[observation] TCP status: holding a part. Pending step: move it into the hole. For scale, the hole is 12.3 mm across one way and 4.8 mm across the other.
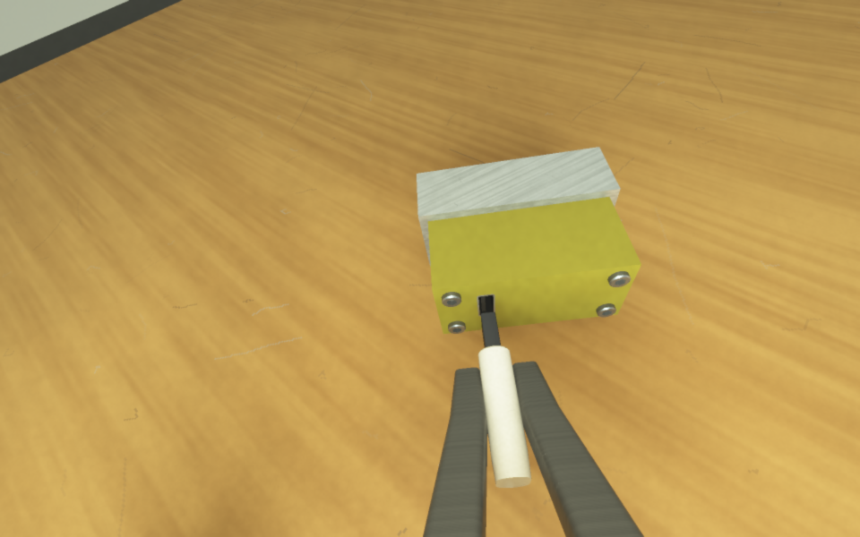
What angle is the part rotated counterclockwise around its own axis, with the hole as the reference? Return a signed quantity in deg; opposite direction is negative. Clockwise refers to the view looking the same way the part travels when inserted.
0
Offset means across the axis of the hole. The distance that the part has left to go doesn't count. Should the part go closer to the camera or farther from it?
Farther
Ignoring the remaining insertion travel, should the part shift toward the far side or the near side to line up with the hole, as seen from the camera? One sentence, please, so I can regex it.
It should shift toward the far side.
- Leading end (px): x=488, y=321
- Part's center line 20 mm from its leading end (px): x=497, y=382
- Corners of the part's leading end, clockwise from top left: x=480, y=312, x=495, y=311, x=495, y=330, x=482, y=331
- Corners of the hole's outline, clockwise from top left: x=478, y=296, x=493, y=294, x=493, y=313, x=479, y=315
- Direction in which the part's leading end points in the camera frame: [-0.05, -0.79, 0.61]
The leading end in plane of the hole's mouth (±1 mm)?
No
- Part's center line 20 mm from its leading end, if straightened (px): x=498, y=383
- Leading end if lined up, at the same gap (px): x=489, y=327
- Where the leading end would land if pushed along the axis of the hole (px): x=484, y=300
